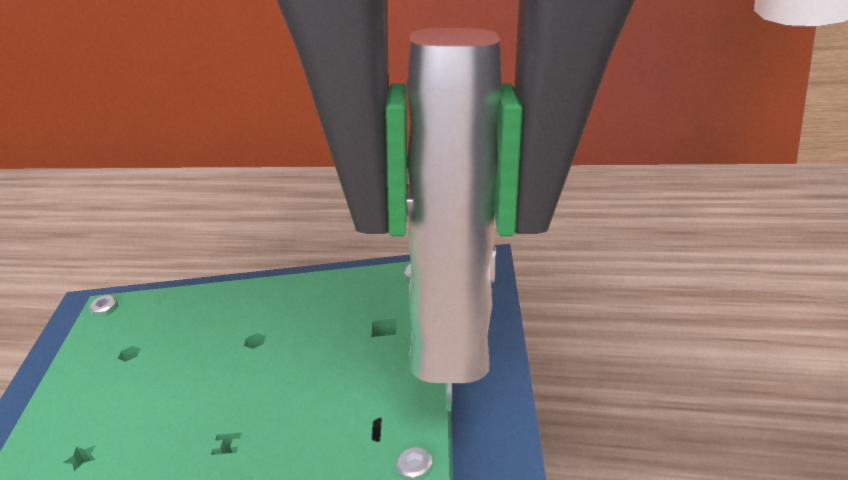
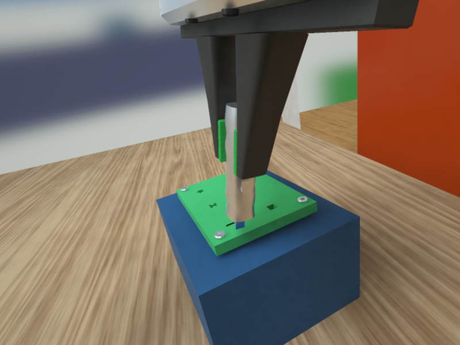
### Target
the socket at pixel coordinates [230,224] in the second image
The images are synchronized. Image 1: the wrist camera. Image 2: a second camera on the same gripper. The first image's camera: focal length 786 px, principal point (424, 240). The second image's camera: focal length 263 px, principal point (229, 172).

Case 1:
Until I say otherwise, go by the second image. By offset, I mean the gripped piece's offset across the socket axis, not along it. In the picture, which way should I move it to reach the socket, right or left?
left
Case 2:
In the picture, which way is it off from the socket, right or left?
right
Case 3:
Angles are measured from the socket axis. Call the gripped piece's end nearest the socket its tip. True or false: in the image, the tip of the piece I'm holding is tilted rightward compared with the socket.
False
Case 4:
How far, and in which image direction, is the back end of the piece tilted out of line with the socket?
10° to the right
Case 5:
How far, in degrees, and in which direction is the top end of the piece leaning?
10° to the right
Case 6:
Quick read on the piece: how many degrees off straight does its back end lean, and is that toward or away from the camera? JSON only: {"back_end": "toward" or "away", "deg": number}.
{"back_end": "toward", "deg": 5}
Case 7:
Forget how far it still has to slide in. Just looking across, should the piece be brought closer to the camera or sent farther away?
farther away
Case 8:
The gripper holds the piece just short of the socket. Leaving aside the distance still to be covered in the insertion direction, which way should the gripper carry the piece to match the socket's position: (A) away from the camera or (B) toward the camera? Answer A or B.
A
